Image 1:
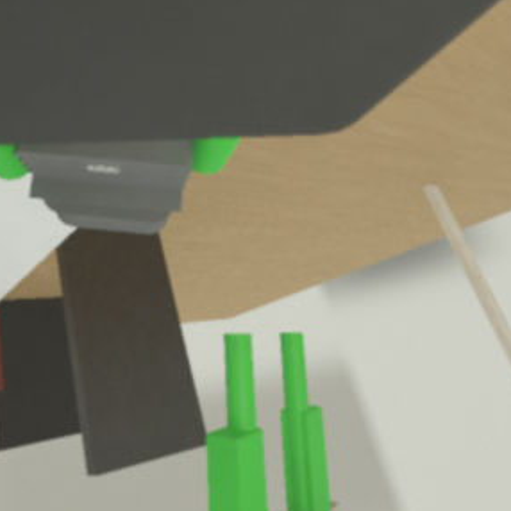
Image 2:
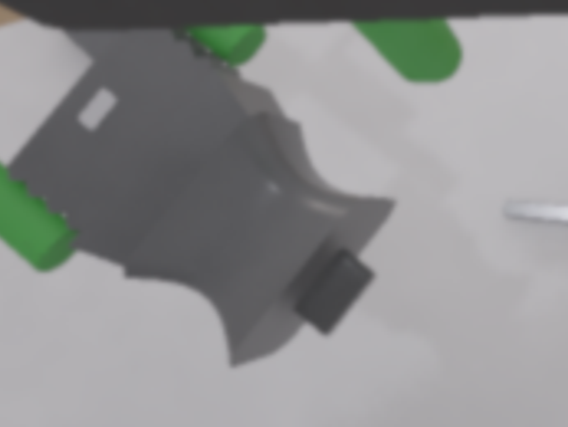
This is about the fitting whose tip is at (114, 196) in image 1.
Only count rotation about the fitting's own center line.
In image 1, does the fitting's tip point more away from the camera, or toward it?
Away
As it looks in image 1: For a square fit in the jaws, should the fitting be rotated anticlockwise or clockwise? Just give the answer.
Anticlockwise
